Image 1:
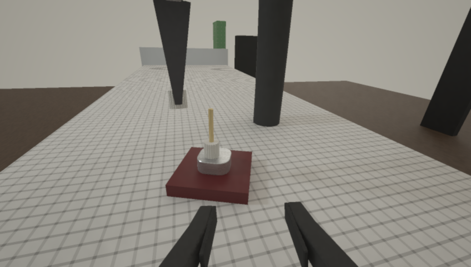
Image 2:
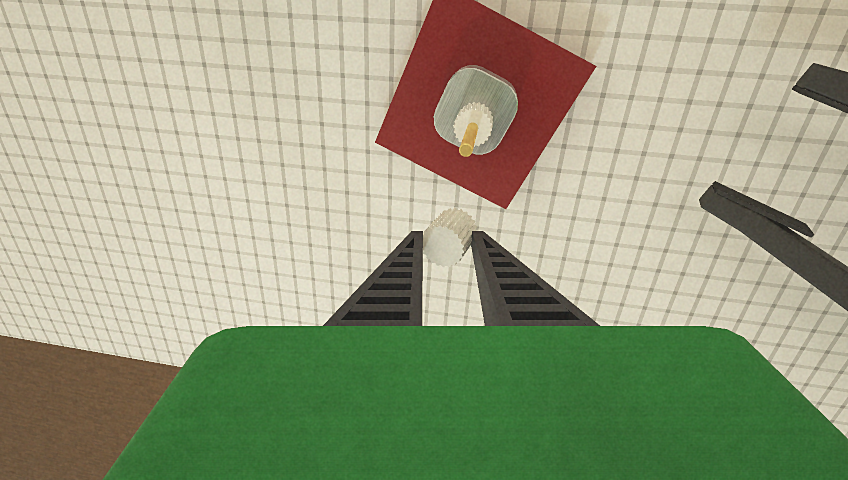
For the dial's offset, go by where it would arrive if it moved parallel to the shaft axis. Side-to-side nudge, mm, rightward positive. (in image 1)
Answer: 31.8 mm
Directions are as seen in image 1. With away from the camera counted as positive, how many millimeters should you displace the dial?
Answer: 1.6 mm
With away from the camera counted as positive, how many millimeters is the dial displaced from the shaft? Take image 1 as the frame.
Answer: -1.6 mm
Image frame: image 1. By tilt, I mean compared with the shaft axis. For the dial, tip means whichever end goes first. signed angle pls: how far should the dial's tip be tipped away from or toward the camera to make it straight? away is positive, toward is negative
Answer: +13°
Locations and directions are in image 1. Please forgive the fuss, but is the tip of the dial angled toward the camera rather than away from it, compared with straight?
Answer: Yes
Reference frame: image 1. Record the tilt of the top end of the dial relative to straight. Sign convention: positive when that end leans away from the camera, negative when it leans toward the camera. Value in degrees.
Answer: 13°
